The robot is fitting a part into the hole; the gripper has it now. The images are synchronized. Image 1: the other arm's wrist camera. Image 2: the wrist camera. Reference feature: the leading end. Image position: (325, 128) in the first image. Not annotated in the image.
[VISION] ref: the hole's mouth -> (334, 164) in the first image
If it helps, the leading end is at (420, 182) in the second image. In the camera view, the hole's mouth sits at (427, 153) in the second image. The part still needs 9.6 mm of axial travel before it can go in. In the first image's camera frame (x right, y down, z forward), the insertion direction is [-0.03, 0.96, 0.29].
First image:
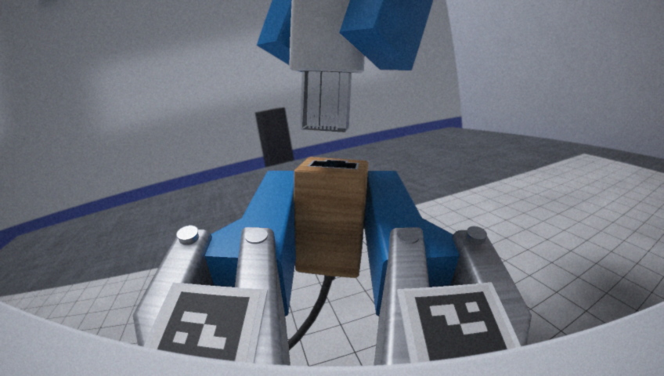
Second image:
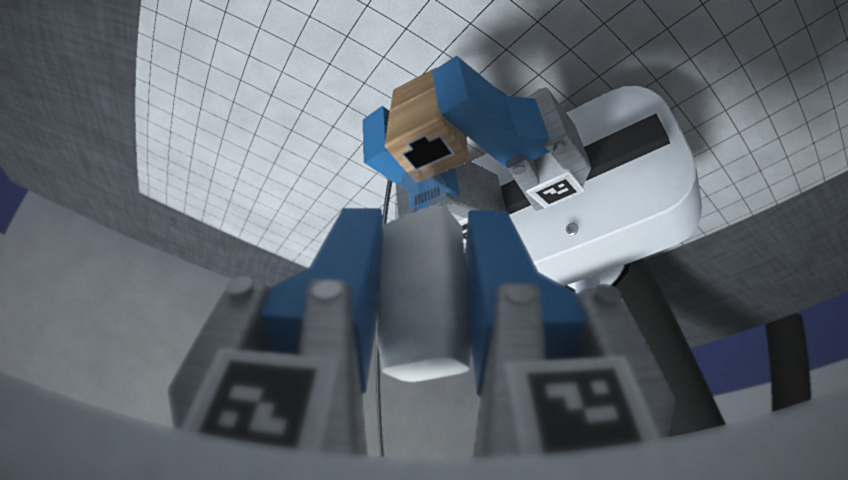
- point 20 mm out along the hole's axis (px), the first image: (336, 89)
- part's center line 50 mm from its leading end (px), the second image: (425, 367)
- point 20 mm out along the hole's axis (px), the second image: (426, 206)
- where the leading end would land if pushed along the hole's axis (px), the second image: (421, 158)
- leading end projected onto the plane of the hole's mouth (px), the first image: (324, 164)
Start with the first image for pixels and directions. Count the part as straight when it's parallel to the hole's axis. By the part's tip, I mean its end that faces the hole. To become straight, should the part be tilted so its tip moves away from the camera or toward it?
It should be tilted so its tip moves toward the camera.
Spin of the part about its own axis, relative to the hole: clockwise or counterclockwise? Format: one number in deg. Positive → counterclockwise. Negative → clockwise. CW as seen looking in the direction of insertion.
-2
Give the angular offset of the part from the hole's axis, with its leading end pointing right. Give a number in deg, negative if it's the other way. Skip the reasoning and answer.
0
